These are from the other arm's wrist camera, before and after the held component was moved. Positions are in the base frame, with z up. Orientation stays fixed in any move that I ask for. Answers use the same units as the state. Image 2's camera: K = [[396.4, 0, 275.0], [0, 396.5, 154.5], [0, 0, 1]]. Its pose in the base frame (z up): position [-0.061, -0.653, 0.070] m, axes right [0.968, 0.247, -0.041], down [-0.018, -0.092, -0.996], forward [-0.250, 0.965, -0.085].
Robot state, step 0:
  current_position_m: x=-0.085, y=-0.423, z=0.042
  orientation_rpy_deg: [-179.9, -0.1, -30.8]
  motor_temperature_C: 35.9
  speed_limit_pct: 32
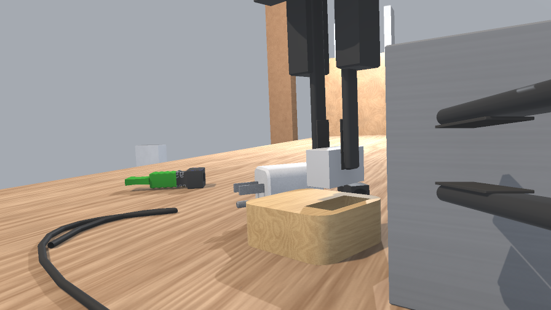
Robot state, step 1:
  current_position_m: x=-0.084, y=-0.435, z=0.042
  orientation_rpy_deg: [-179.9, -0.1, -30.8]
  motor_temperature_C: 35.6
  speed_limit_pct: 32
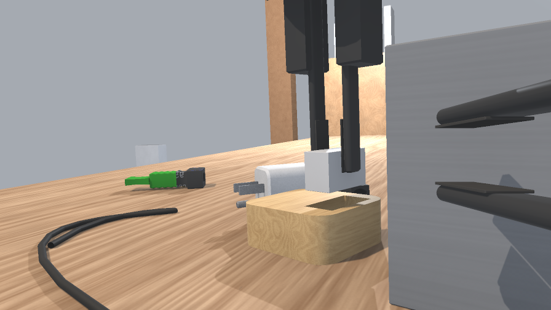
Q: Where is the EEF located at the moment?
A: x=-0.084, y=-0.435, z=0.042
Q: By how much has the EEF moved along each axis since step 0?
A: x=0.001, y=-0.012, z=0.000
